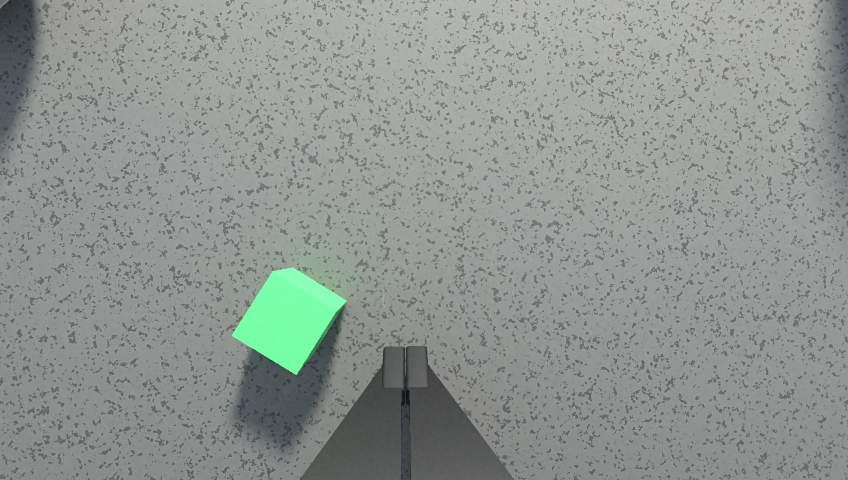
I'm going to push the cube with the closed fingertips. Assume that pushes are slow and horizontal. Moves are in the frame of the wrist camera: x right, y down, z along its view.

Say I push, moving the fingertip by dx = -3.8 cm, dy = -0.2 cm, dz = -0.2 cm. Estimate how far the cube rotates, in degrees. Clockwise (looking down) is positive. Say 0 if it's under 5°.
44

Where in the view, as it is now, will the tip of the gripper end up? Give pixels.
[288, 348]

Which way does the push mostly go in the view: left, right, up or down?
left
